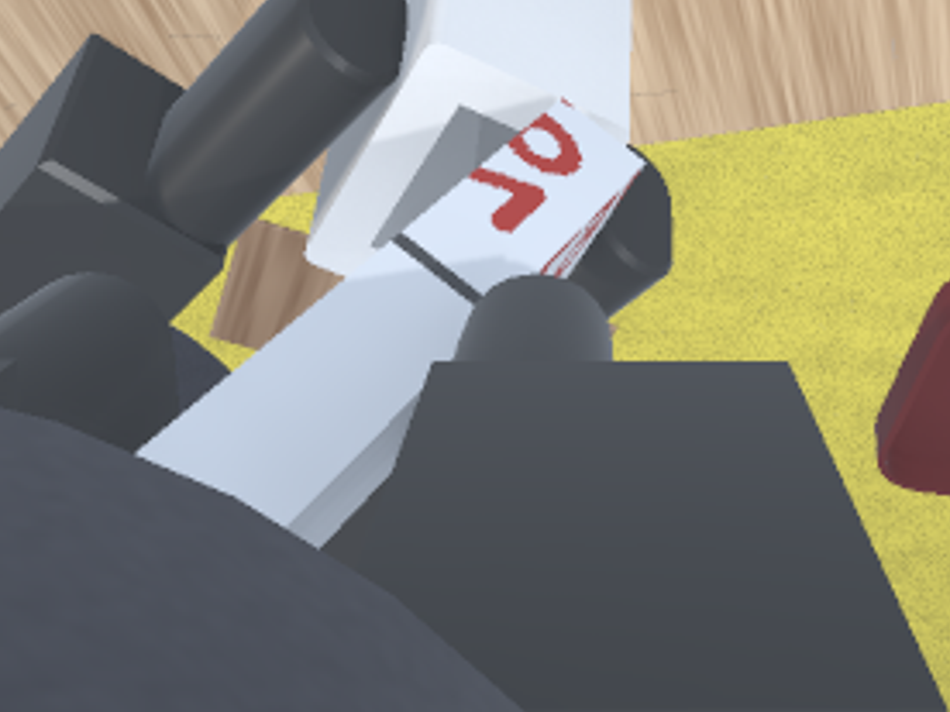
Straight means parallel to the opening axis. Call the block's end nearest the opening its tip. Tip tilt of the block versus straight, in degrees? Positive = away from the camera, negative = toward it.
+13°

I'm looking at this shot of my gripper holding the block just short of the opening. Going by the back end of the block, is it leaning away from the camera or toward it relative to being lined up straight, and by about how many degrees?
Toward the camera, 13°

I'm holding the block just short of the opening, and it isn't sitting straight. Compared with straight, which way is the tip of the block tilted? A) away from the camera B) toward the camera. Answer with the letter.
A

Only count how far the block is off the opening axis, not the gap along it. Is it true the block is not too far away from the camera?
Yes

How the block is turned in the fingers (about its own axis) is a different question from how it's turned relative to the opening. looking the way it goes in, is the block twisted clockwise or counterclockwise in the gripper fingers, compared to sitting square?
clockwise

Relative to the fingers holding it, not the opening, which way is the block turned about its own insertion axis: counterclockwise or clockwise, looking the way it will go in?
Clockwise

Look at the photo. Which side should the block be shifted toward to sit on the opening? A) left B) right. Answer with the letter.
A

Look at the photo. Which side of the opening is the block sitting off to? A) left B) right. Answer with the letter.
B

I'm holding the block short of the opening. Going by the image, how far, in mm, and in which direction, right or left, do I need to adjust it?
10.8 mm, left

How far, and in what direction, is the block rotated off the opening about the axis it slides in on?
3 degrees counterclockwise

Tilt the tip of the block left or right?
Left

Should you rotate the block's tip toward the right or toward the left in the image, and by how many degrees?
Toward the left, 25°

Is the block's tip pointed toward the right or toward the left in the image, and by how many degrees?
Toward the right, 25°
